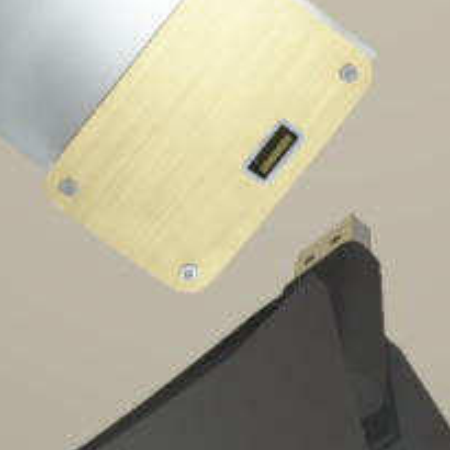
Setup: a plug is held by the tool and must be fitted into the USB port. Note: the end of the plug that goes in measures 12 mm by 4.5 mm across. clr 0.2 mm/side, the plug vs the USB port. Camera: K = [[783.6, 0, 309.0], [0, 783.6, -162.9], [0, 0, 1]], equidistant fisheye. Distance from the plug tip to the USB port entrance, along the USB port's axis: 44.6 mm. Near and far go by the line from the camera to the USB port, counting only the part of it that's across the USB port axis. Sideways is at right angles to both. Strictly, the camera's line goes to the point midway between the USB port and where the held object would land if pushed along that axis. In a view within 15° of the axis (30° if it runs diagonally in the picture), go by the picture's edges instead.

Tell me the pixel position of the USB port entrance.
(272, 152)

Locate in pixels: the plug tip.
(333, 243)

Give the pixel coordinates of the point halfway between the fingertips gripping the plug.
(328, 327)

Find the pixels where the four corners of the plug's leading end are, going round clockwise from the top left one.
(295, 255), (352, 211), (371, 230), (315, 273)

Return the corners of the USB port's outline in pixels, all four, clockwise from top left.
(281, 123), (300, 136), (264, 181), (245, 168)

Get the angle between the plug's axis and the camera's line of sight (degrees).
27

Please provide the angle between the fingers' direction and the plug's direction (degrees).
4

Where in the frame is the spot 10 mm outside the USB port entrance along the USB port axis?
(278, 164)

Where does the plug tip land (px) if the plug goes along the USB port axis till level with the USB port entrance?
(296, 169)

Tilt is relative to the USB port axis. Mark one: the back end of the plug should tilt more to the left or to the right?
right

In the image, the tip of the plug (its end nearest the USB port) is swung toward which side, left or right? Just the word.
right

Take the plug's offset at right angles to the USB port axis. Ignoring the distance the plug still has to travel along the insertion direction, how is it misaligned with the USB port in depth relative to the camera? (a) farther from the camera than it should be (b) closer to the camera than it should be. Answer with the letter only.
a

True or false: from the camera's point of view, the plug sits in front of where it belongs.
False

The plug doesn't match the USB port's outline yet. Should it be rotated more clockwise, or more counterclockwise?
It should be rotated more counterclockwise.
